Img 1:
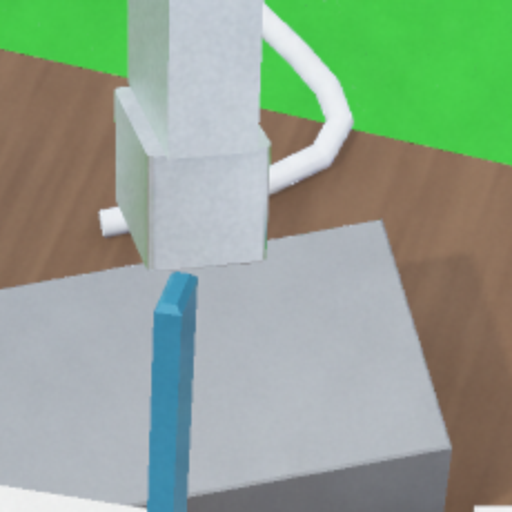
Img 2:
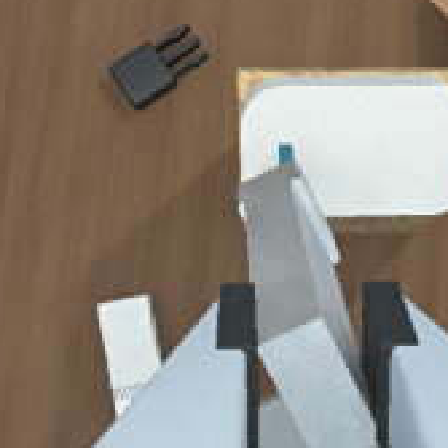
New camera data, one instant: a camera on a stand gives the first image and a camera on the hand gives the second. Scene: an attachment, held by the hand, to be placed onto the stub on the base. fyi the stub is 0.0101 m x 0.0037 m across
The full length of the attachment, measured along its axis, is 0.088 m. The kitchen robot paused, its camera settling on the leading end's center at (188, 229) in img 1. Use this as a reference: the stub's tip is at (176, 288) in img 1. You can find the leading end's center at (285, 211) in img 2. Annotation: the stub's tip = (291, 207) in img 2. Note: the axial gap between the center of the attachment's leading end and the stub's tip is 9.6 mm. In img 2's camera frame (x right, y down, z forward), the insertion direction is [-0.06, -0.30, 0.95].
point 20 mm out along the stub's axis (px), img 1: (182, 146)
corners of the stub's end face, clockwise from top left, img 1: (176, 271), (190, 273), (176, 305), (162, 303)
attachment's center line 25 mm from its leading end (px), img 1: (191, 37)
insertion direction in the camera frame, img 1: [-0.02, 0.79, 0.62]
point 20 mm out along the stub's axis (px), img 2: (294, 231)
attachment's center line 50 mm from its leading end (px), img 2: (302, 297)
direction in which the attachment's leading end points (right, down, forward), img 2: [-0.10, -0.34, 0.94]
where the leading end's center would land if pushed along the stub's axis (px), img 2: (284, 200)
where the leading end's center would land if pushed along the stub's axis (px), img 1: (186, 296)
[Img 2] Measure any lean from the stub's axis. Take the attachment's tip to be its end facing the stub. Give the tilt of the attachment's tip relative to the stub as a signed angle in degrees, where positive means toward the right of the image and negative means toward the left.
-2°
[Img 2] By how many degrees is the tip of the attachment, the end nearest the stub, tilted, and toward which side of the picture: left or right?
2° to the left
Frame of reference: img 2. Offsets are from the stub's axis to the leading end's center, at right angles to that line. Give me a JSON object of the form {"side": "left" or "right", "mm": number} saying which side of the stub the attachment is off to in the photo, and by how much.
{"side": "left", "mm": 1.5}
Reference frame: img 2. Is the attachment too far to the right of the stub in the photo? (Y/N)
N
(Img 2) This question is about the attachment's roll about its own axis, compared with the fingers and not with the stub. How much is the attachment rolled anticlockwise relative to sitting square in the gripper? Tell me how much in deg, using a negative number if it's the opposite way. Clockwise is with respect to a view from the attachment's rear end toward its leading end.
25
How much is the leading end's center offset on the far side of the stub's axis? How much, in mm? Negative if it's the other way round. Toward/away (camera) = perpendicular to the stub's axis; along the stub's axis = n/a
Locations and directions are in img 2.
-1.8
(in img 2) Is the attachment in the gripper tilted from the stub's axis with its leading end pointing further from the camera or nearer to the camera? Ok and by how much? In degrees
nearer, 3°
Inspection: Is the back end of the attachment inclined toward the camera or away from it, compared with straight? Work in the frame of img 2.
The back end is inclined 3° away from the camera.
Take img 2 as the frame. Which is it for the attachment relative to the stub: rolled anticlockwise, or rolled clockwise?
anticlockwise
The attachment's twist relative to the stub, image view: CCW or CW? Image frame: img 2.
CCW
